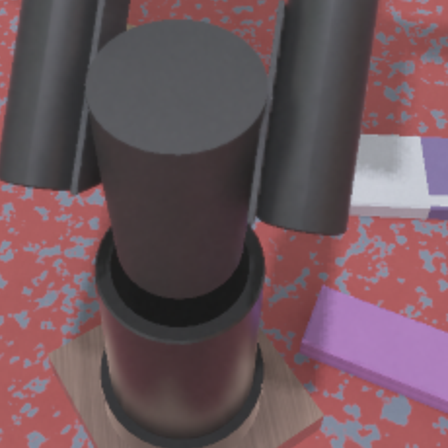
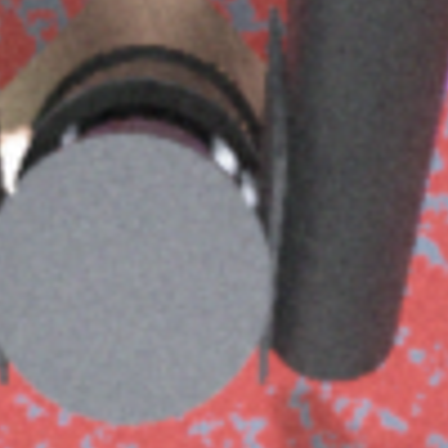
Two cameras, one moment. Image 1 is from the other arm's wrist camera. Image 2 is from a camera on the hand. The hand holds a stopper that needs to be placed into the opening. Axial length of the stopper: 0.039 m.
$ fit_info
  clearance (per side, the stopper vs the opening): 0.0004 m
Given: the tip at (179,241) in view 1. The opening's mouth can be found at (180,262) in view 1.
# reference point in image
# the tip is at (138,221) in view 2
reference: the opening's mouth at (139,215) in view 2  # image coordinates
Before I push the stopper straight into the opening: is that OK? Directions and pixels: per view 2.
Yes. It's lined up and straight, so push it straight in.
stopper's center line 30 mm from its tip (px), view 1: (177,125)
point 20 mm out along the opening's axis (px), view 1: (178,194)
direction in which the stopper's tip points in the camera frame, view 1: [0.00, 0.69, 0.72]
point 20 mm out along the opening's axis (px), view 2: (135,241)
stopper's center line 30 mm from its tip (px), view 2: (130,266)
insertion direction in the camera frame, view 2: [0.00, -0.37, 0.93]
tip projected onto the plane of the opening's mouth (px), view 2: (139,213)
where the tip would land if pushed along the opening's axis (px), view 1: (180,261)
